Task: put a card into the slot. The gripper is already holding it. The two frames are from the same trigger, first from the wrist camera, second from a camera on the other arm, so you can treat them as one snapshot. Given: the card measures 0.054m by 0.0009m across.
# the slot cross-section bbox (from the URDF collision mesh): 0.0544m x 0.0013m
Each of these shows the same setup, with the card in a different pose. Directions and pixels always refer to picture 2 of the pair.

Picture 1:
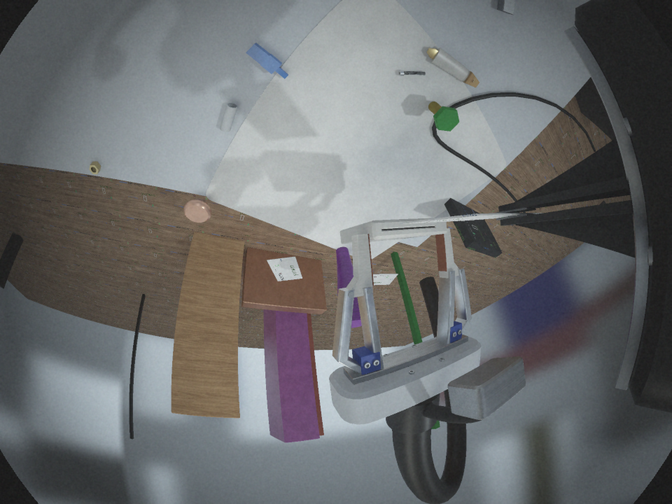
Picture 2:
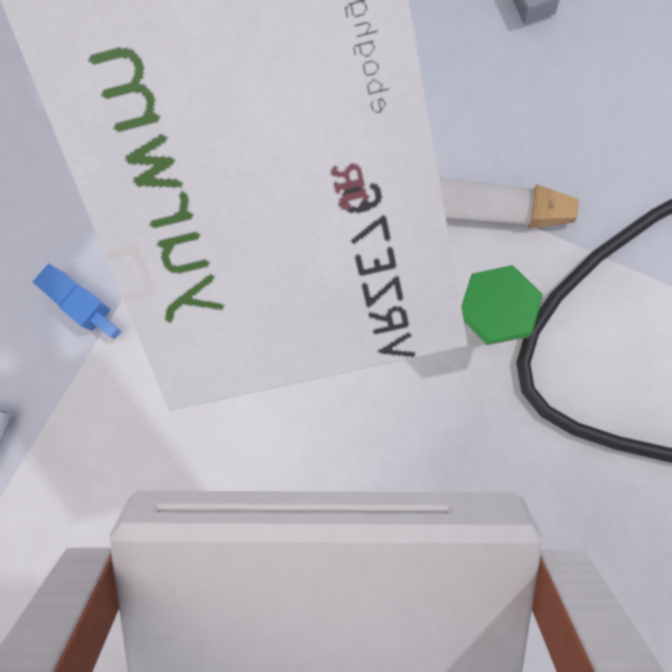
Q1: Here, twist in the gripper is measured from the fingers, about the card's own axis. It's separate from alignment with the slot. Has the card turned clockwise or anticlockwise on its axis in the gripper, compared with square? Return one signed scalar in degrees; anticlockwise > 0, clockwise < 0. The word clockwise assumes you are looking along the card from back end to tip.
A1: -1
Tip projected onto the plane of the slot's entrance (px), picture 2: (315, 503)
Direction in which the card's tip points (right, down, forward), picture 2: [0.23, 0.89, 0.39]

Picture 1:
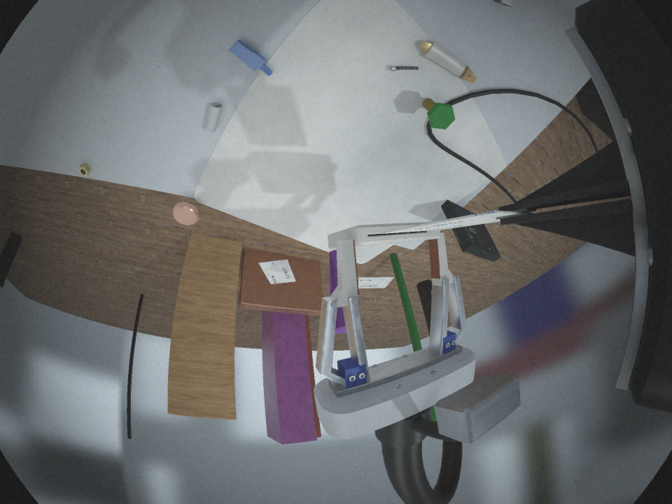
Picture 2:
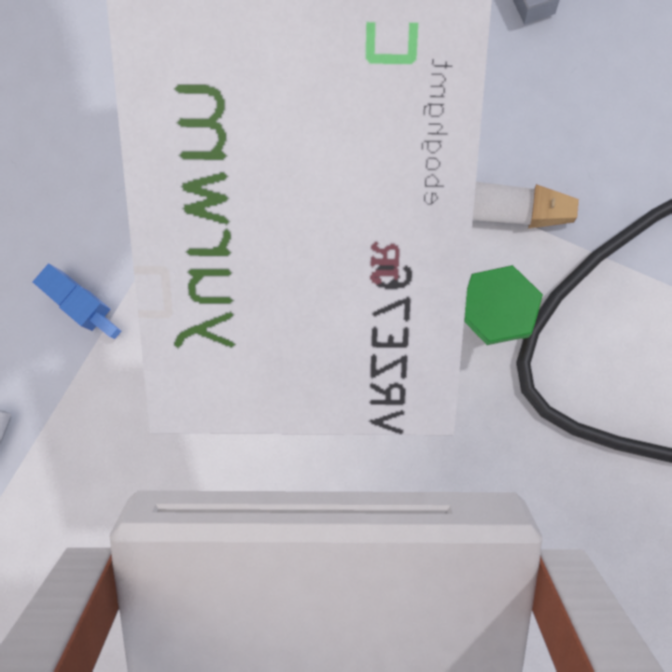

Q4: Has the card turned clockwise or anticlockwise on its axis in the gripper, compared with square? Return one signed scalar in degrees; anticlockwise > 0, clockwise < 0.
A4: 0
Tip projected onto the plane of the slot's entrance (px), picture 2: (303, 508)
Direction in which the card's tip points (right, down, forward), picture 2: [-0.01, 0.94, 0.33]

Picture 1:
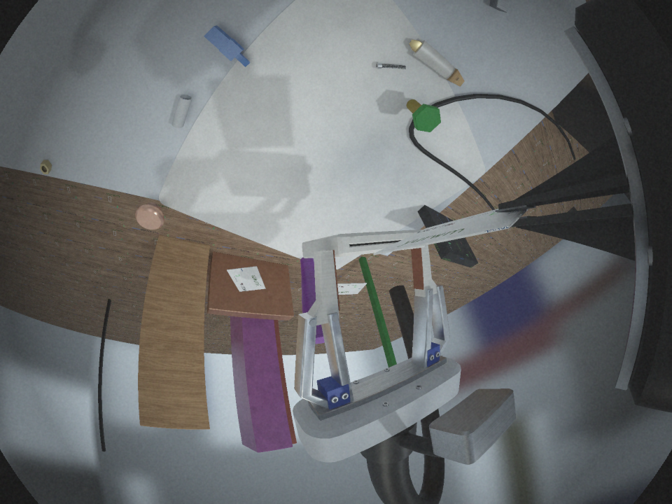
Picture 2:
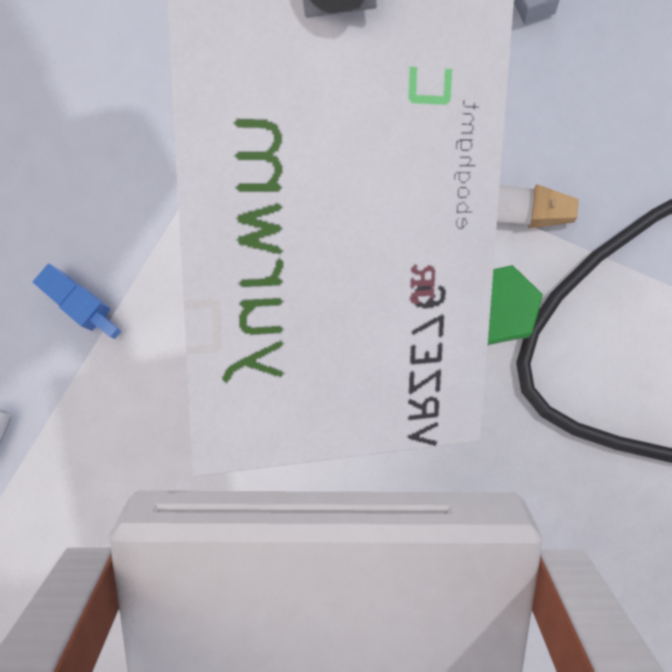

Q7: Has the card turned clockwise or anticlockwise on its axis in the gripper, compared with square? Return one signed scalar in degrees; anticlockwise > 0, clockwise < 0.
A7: 15
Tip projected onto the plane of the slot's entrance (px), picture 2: (344, 508)
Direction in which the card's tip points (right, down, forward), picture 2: [-0.01, 0.97, 0.25]

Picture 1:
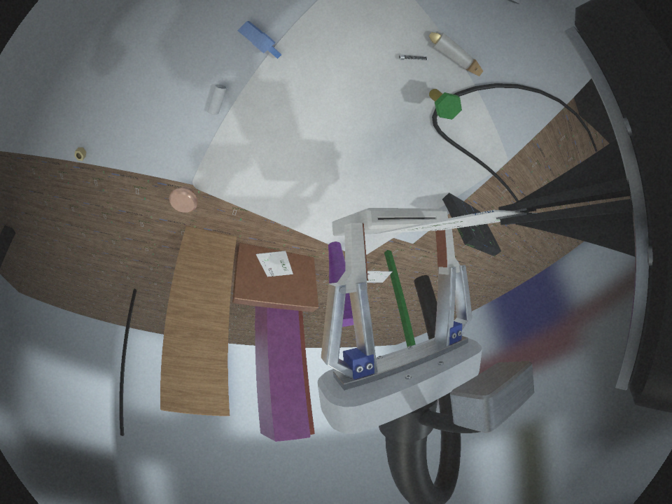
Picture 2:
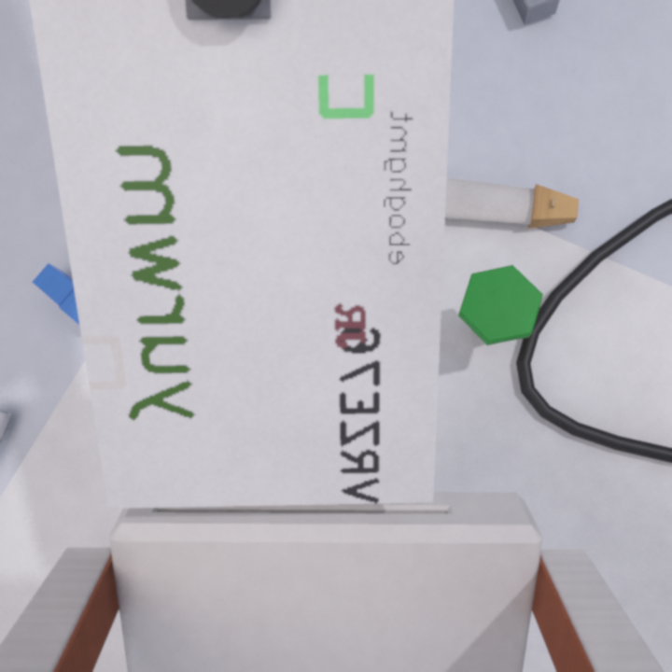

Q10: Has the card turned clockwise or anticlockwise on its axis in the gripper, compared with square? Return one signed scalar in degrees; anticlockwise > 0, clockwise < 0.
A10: -1
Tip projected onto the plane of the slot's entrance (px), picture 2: (272, 545)
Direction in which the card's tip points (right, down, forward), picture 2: [0.01, 0.95, 0.31]
